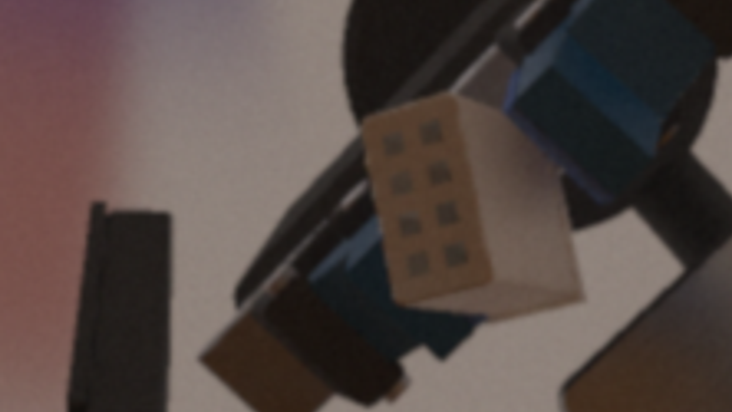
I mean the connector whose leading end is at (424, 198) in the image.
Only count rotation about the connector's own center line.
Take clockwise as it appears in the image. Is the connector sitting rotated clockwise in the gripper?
yes
